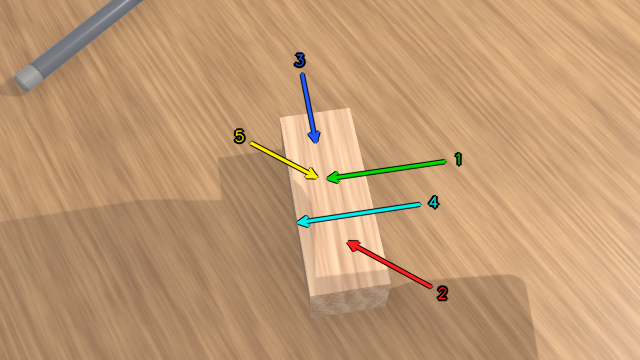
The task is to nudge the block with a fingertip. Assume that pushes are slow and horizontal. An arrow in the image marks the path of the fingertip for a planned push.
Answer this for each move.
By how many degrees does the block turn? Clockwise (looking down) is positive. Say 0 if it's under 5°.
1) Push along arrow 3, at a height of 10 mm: 0
